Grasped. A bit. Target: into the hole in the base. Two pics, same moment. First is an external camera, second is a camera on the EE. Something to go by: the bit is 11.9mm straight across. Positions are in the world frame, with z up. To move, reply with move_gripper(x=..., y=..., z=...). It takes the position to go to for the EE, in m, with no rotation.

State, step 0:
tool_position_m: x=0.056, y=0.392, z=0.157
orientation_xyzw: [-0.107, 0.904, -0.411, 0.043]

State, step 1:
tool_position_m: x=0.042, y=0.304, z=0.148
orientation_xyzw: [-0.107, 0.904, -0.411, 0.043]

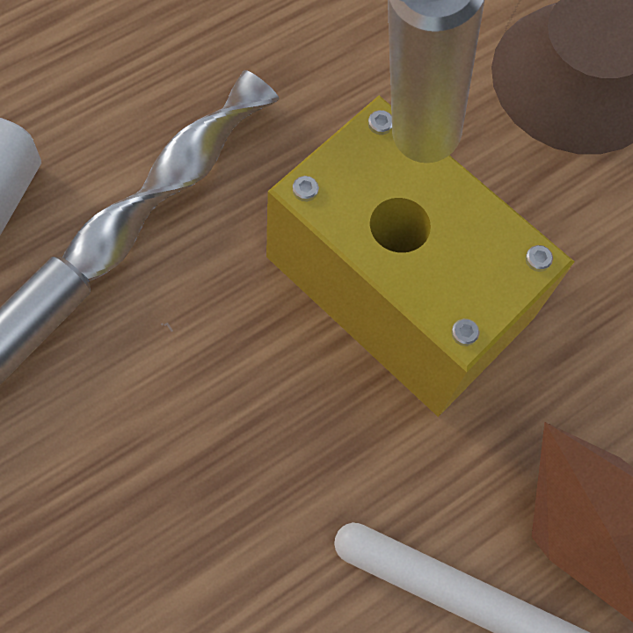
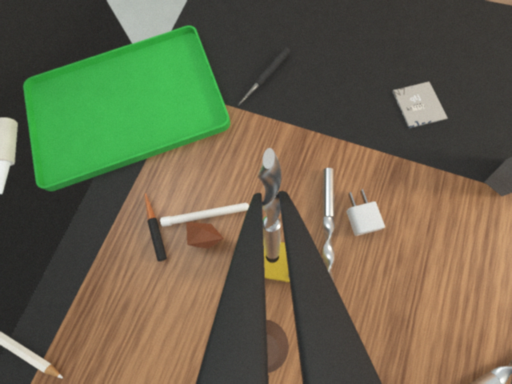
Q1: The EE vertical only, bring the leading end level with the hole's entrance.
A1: move_gripper(x=0.042, y=0.304, z=0.112)
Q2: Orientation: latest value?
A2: [-0.107, 0.904, -0.411, 0.043]
